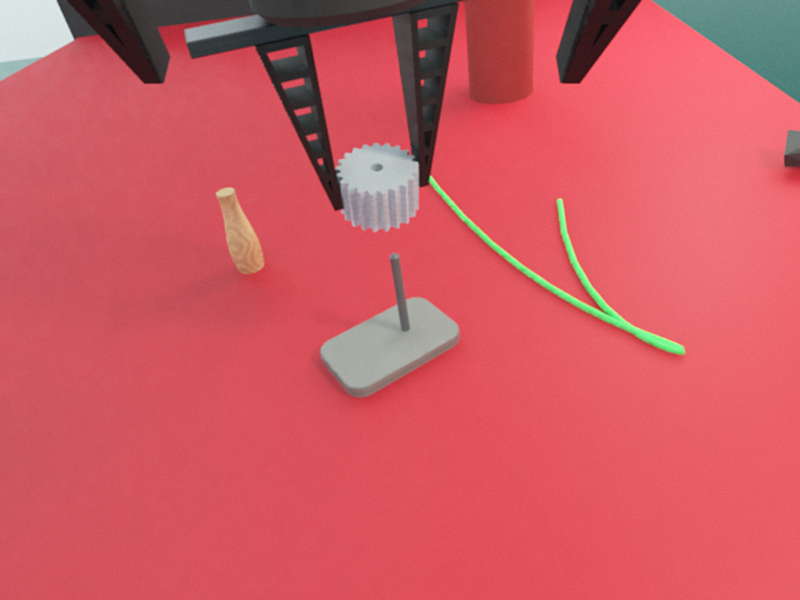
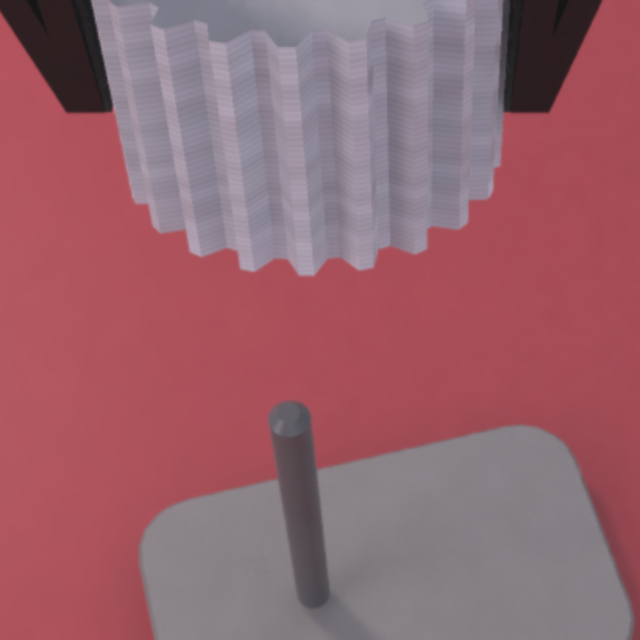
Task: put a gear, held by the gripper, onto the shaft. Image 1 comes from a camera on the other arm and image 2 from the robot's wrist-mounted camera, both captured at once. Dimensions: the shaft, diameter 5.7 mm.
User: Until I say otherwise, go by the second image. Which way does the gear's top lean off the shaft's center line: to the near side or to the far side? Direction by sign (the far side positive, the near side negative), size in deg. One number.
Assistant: 12.6
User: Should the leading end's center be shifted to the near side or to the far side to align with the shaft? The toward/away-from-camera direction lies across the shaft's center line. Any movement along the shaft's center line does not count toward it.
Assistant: near side
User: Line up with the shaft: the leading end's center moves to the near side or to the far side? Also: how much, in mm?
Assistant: near side, 7.5 mm
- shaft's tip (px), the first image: (394, 254)
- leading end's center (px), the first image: (380, 205)
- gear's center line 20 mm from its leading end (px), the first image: (377, 173)
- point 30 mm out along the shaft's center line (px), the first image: (386, 207)
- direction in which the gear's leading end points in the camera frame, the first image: [0.03, 0.64, 0.77]
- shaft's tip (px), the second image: (288, 412)
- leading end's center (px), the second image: (314, 156)
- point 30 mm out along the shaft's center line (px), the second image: (268, 261)
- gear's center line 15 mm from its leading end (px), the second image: (304, 20)
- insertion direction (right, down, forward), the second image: [0.00, 0.42, 0.91]
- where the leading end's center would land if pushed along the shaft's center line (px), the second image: (330, 361)
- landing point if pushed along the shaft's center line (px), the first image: (389, 264)
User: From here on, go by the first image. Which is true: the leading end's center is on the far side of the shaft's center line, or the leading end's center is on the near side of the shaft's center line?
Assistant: near side
